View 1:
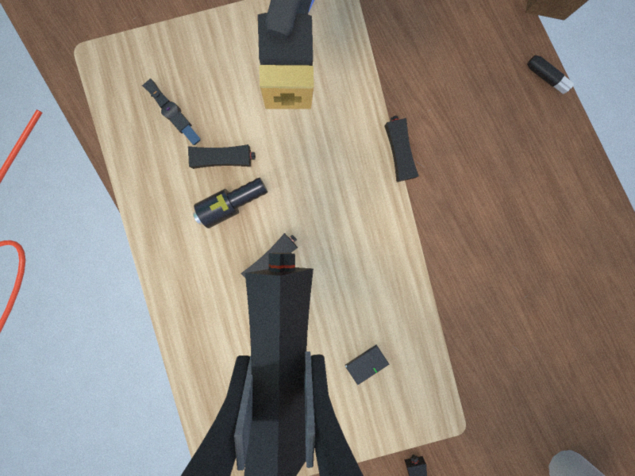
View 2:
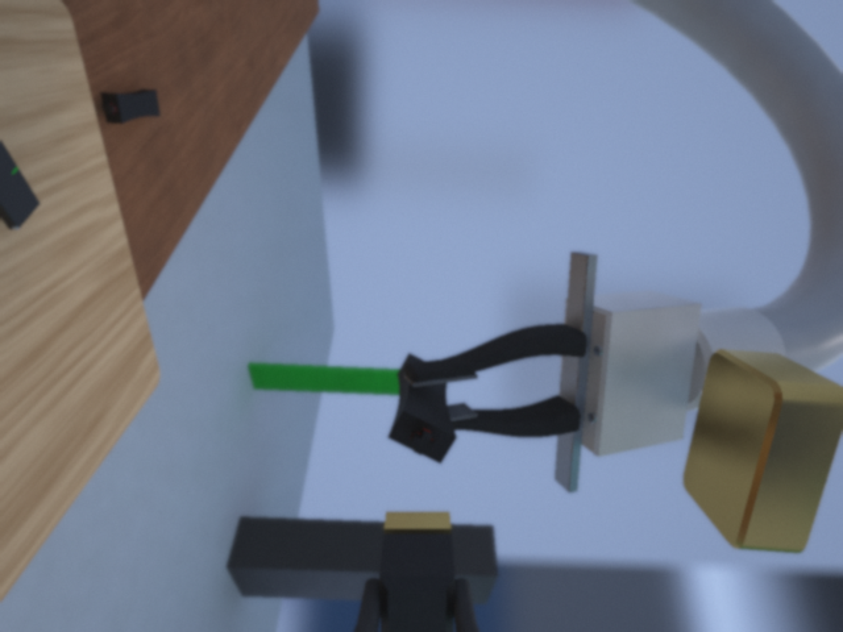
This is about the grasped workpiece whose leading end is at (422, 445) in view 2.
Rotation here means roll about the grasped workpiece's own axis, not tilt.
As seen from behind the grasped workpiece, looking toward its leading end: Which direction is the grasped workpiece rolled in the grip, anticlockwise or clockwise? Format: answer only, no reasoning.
Anticlockwise
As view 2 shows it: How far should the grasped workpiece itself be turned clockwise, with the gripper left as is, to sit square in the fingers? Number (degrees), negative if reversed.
-28
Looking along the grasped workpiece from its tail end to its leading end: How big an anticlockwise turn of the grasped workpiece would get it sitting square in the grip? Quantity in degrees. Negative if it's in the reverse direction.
-28
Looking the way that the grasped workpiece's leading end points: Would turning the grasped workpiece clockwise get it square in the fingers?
Yes
